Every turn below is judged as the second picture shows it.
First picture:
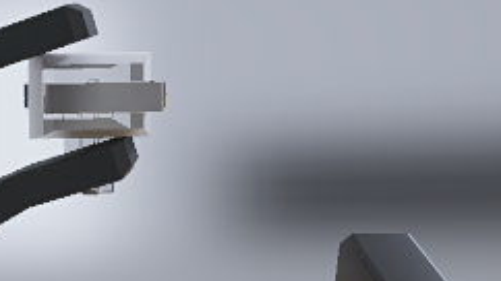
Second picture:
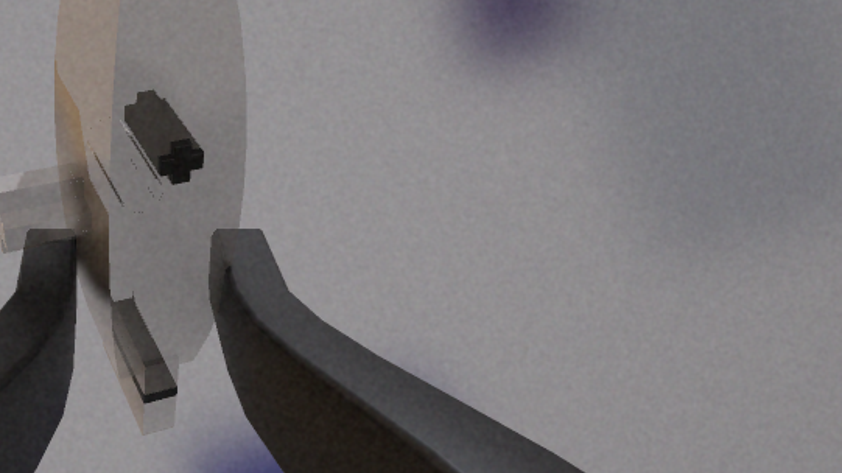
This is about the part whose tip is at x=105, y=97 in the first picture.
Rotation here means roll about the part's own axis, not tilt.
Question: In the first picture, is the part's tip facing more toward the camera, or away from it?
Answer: toward

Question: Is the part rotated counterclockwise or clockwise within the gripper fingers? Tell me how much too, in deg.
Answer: 18° counterclockwise
